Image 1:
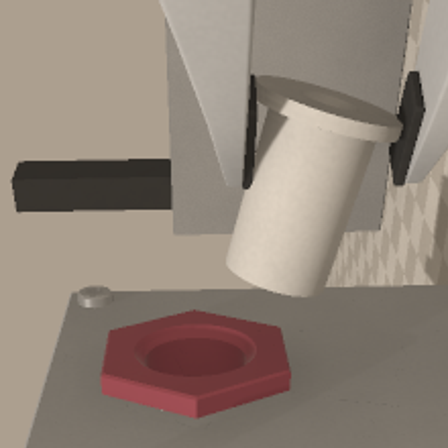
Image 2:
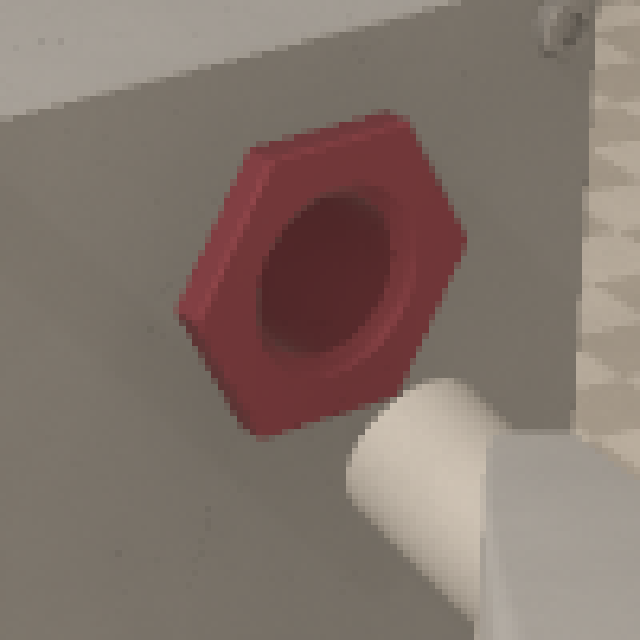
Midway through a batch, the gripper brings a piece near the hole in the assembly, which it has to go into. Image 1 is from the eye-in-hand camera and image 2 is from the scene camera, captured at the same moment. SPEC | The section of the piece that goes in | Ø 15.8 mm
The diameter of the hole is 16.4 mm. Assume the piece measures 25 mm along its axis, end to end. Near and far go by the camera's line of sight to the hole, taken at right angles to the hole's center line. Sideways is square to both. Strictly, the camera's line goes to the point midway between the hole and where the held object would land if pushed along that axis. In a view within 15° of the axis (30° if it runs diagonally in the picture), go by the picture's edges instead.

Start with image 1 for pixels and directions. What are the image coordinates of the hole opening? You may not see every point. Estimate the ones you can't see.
x=195, y=348

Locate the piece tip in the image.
x=275, y=273

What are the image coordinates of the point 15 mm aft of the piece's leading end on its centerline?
x=305, y=176

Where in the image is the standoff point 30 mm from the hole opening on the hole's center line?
x=191, y=154

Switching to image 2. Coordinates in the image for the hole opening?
x=337, y=281

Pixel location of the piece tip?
x=412, y=446

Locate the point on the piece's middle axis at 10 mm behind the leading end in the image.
x=476, y=509

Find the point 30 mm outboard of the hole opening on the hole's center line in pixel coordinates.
x=543, y=391

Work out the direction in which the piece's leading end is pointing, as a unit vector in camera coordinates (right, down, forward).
[-0.59, -0.55, 0.60]

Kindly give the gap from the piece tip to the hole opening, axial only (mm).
12.3

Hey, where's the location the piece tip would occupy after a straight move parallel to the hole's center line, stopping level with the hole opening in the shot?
x=331, y=400

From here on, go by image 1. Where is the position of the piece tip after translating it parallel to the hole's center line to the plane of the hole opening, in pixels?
x=272, y=348

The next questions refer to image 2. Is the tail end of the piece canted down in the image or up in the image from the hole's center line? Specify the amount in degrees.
13 degrees down

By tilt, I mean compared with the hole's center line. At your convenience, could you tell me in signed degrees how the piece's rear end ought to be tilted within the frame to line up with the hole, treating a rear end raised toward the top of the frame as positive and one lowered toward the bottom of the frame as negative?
+13°

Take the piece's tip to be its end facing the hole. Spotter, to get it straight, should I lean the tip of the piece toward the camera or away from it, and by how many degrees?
Away from the camera, 9°

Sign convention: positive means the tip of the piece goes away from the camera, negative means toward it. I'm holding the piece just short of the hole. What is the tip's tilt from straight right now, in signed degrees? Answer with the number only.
-9

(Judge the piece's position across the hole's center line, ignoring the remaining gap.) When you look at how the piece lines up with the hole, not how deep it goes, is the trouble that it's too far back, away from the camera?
Yes

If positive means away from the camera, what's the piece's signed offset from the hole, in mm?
+7.1 mm
